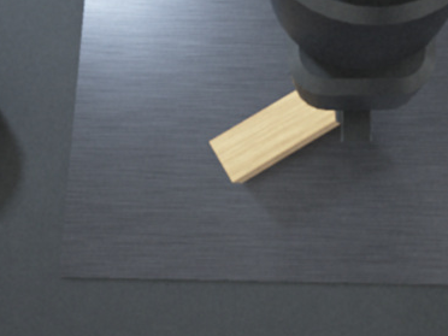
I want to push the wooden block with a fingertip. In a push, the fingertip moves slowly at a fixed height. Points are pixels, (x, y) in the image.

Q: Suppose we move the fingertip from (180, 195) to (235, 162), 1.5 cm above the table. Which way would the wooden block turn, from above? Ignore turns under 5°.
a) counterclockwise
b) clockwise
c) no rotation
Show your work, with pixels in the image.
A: In the image, it goes mostly right.
The center of mass is at (280, 131).
The push's line passes through the center of mass.
Pushing right, through the center of mass, slides it with almost no turn.
Answer: c
